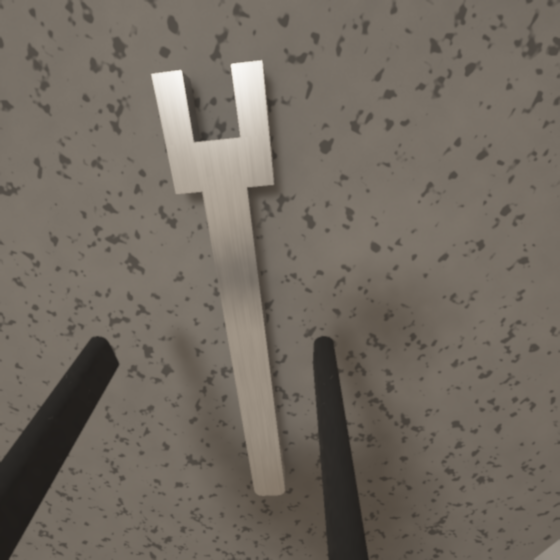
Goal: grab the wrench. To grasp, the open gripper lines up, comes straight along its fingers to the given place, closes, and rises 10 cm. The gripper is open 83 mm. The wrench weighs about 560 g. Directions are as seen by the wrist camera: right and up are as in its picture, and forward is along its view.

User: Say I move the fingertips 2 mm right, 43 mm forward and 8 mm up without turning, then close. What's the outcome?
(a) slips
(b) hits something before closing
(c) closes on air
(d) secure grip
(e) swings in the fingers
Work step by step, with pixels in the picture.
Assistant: Open fingertips: (159, 319) and (307, 318)
Their height above the table: 6 mm
Way in: clear.
The fingers overlap it by 10 mm from their tips.
Width at the pads: 20 mm
Once gripped, the pads press on it head-on.
Weight: about 560 g
Center of mass: (245, 311)
The pads can hold that.
Answer: d
